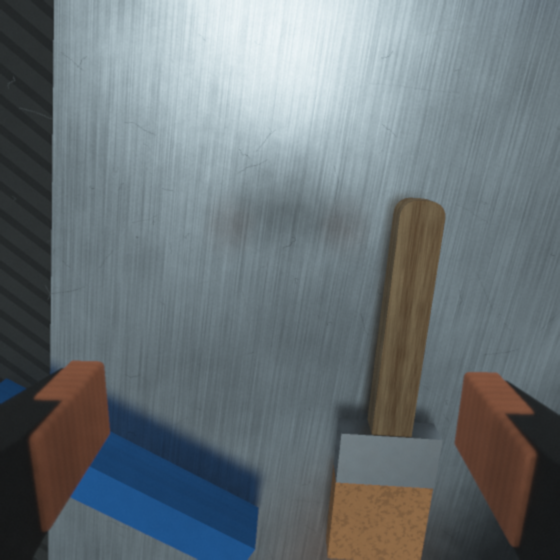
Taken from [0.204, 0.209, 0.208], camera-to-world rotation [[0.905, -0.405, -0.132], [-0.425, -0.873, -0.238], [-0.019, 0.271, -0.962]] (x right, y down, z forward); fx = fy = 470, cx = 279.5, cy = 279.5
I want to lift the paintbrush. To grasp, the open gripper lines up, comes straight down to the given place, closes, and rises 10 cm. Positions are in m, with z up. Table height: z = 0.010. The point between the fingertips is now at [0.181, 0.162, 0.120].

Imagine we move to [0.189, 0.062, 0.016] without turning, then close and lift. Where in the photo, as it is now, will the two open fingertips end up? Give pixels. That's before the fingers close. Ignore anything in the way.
[310, 451] and [467, 456]

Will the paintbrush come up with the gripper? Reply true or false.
true
